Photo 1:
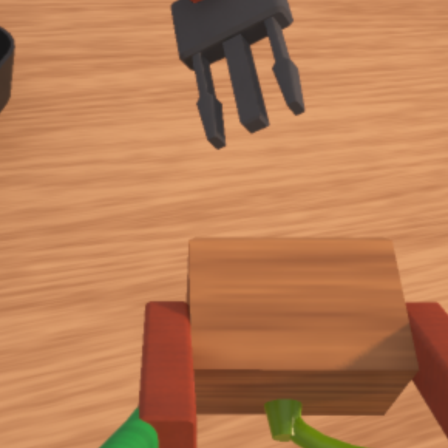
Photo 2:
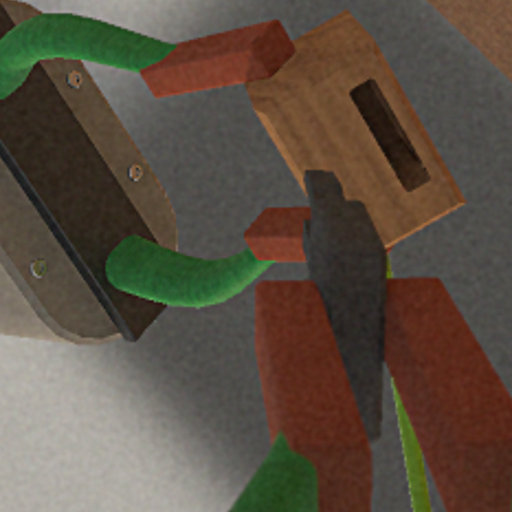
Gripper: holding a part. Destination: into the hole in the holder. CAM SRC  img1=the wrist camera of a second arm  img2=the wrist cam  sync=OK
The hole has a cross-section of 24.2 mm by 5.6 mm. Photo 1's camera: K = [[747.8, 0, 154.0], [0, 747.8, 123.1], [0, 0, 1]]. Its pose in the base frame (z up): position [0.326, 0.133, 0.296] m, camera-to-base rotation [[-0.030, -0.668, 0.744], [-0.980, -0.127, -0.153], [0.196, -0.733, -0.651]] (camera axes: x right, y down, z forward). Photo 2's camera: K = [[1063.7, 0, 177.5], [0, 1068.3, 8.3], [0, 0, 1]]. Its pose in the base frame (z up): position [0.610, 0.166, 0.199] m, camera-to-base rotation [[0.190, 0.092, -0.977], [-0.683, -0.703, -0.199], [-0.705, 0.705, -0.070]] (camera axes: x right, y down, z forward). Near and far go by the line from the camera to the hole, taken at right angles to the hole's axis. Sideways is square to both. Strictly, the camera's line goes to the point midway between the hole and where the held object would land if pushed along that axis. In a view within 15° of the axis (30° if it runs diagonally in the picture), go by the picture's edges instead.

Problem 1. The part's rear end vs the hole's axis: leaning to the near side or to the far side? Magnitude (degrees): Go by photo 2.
7° to the near side

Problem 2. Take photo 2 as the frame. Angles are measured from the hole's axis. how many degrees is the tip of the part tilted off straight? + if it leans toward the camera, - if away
-7°

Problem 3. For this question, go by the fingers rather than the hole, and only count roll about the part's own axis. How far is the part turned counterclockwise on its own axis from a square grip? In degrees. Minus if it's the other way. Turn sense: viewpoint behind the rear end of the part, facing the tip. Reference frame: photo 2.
-1

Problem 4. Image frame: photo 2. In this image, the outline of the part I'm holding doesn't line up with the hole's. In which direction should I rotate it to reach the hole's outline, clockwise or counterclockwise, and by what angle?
Counterclockwise, 31°.

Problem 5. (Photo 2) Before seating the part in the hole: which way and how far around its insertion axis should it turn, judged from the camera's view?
counterclockwise 31°

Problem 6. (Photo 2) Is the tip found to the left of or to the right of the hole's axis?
Left

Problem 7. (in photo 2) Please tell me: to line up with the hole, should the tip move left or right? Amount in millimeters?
20 mm right
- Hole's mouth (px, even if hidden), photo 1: [271, 278]
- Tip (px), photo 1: [255, 126]
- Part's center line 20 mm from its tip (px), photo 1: [239, 56]
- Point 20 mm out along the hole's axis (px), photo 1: [263, 198]
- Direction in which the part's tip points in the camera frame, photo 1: [0.11, 0.80, -0.59]
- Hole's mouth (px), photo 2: [390, 136]
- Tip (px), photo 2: [317, 232]
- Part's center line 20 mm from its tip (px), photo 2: [332, 278]
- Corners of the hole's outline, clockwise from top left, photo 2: [347, 91], [373, 76], [432, 179], [407, 194]
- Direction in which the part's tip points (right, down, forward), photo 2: [0.02, -0.13, 0.99]
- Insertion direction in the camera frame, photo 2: [-0.05, -0.22, 0.97]
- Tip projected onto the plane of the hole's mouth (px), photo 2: [293, 174]
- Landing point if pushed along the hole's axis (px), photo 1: [265, 233]
